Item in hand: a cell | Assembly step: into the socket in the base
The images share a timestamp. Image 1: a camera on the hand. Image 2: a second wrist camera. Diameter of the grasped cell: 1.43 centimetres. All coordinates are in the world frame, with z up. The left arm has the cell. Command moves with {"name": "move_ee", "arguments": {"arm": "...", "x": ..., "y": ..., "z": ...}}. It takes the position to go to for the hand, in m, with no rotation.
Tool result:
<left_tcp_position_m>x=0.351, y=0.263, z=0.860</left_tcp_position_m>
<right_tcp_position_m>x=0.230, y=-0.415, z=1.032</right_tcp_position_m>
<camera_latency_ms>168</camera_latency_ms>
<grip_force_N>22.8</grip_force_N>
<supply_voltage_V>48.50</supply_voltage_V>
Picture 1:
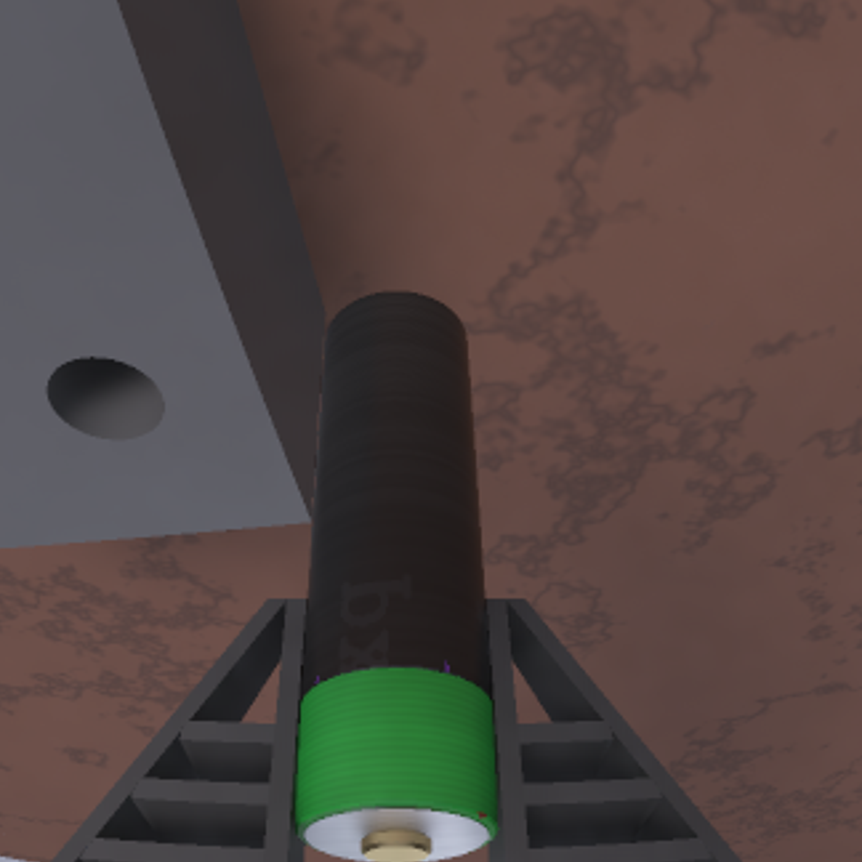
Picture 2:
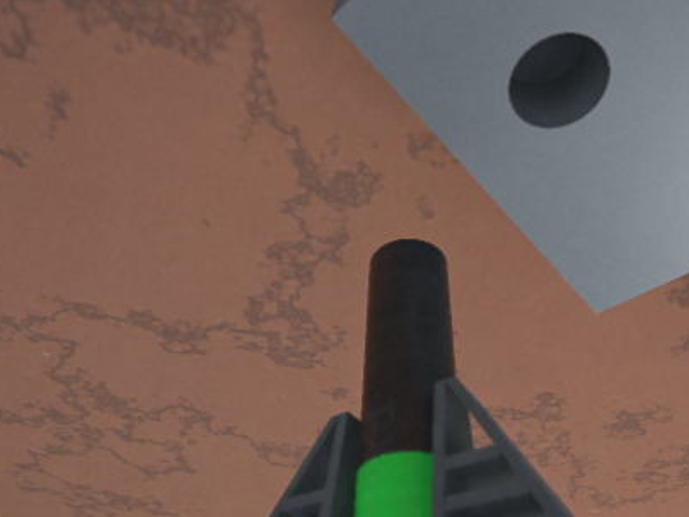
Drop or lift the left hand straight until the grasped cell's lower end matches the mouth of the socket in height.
{"name": "move_ee", "arguments": {"arm": "left", "x": 0.351, "y": 0.263, "z": 0.853}}
